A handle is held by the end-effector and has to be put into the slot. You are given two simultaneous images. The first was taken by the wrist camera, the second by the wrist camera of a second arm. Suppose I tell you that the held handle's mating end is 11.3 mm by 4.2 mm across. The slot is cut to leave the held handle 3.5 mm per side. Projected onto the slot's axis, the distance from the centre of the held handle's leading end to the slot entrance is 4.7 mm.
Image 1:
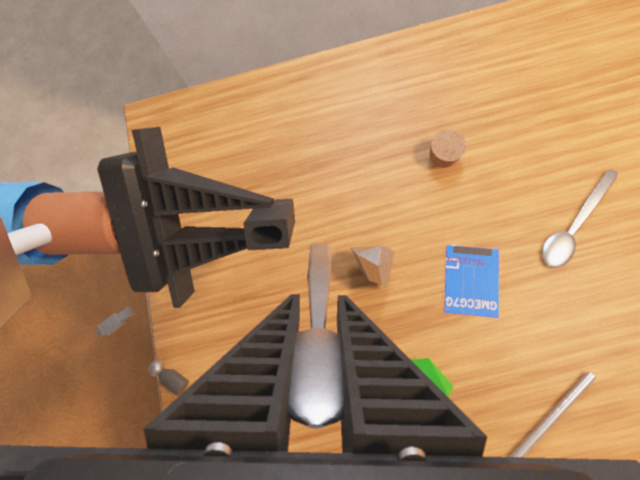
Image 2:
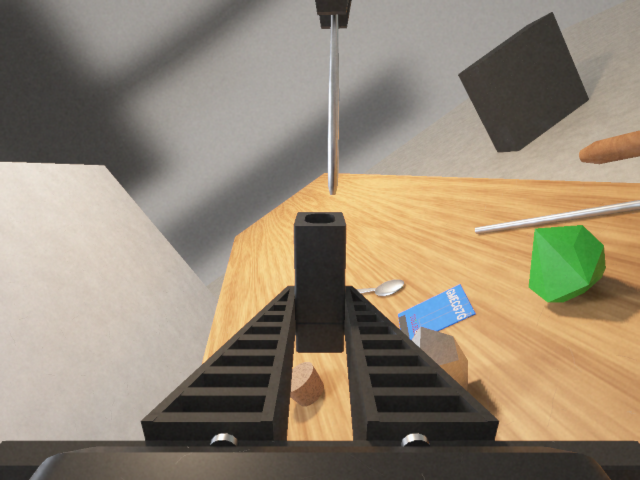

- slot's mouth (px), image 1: [266, 235]

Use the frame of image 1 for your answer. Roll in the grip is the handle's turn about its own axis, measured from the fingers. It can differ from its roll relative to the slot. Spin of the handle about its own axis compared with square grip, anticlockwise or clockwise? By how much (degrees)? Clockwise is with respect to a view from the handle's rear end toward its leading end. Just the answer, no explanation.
0 deg
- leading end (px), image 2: [333, 194]
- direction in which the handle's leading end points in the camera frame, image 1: [0.01, -0.35, 0.94]
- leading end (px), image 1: [319, 244]
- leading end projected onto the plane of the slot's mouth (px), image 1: [320, 241]

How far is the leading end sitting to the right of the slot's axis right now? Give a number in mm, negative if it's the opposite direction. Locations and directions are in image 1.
+31.1

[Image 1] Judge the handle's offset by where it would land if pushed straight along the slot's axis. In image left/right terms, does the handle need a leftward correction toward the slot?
Yes

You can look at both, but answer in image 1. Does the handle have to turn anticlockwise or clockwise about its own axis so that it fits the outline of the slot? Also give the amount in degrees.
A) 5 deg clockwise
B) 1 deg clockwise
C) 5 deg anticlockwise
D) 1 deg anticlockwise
C

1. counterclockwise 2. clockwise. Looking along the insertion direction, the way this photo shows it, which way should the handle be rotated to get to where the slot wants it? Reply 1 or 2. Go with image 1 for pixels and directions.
1
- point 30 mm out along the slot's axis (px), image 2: [320, 134]
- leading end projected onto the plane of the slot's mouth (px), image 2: [332, 204]
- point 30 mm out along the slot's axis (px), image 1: [257, 255]
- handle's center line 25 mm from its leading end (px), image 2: [333, 136]
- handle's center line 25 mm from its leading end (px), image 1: [319, 262]
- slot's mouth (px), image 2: [320, 218]

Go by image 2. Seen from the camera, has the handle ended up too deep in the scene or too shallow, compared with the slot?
Too deep

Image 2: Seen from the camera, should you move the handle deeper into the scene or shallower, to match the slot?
Shallower

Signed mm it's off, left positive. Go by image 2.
-5.3 mm
